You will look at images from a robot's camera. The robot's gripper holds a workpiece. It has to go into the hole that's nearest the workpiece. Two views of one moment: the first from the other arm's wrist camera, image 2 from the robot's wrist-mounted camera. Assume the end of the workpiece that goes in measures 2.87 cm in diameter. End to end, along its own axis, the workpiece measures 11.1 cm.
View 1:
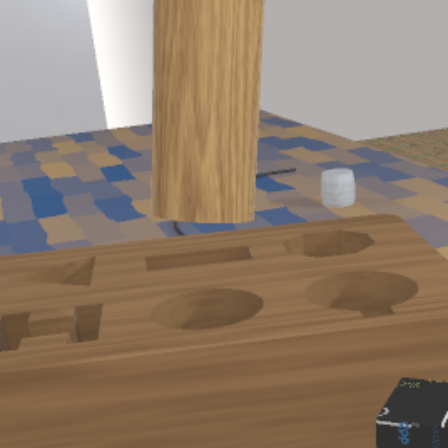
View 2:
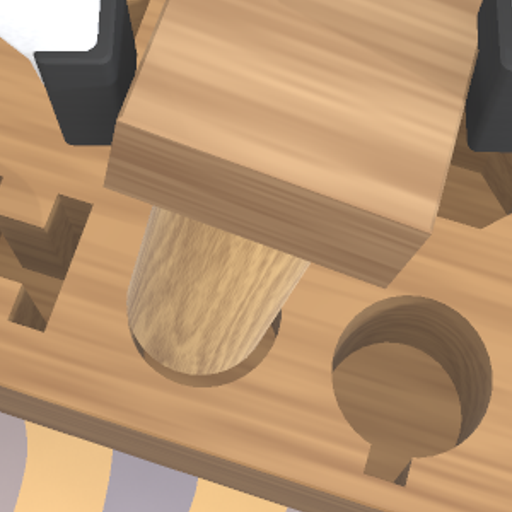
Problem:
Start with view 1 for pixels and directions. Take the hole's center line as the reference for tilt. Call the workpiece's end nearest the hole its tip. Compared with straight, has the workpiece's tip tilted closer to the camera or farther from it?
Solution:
Closer to the camera.

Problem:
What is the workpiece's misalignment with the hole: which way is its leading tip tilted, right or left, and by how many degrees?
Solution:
Left, 9 degrees

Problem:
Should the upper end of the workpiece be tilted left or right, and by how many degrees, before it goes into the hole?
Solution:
Left, 9 degrees

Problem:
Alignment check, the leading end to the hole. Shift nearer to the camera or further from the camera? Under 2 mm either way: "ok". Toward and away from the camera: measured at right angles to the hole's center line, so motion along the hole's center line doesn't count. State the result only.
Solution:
Further

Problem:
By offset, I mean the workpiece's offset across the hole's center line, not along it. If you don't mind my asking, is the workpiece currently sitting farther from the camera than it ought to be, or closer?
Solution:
closer
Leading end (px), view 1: [203, 215]
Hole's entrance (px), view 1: [207, 307]
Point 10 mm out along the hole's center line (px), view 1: [203, 276]
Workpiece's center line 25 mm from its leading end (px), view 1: [205, 122]
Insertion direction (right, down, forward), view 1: [0.07, 0.89, 0.45]
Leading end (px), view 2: [198, 303]
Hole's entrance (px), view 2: [204, 309]
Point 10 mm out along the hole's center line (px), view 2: [202, 298]
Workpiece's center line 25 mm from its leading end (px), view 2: [217, 262]
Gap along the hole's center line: 29.3 mm
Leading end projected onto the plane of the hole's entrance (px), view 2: [203, 336]
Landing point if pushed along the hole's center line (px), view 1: [214, 313]

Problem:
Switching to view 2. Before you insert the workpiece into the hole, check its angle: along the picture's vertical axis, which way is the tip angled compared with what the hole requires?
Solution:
Down
